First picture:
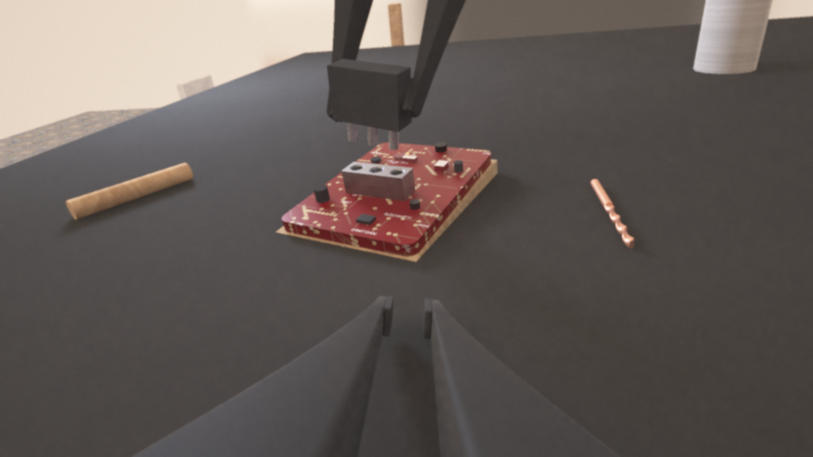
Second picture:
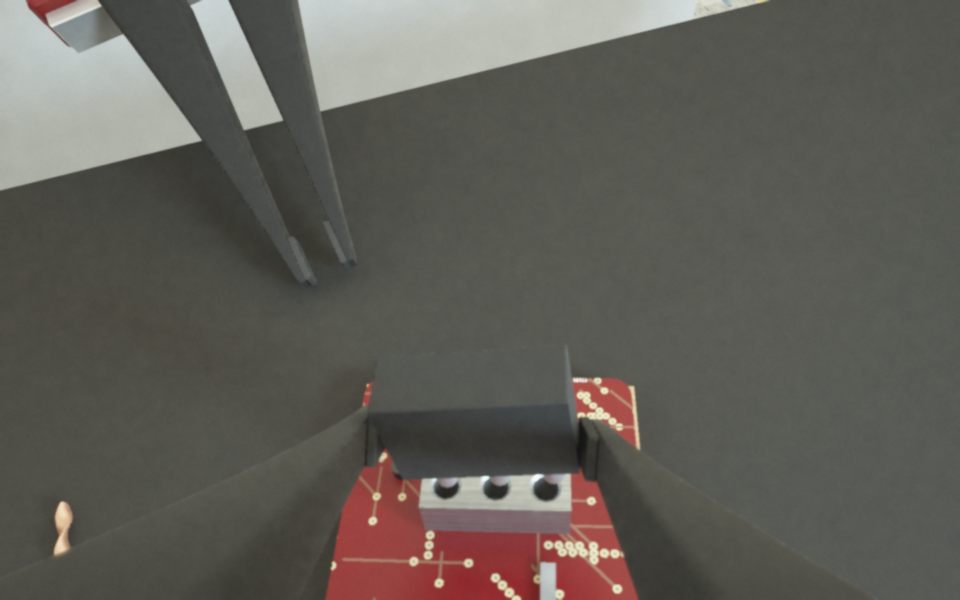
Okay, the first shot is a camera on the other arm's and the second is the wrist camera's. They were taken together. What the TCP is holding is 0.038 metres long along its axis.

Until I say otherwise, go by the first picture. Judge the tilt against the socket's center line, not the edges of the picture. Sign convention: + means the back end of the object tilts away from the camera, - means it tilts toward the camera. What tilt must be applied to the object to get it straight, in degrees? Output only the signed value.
+4

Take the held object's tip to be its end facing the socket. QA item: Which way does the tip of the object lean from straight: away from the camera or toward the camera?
The tip leans 4° away from the camera.

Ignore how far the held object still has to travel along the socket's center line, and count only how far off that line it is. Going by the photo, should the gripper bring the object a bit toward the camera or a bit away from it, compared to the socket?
A bit toward the camera, 4.1 mm.

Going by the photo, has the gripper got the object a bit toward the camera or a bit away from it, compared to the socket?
A bit away from the camera, 4.1 mm.

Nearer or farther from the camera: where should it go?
nearer

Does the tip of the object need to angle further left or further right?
Further right
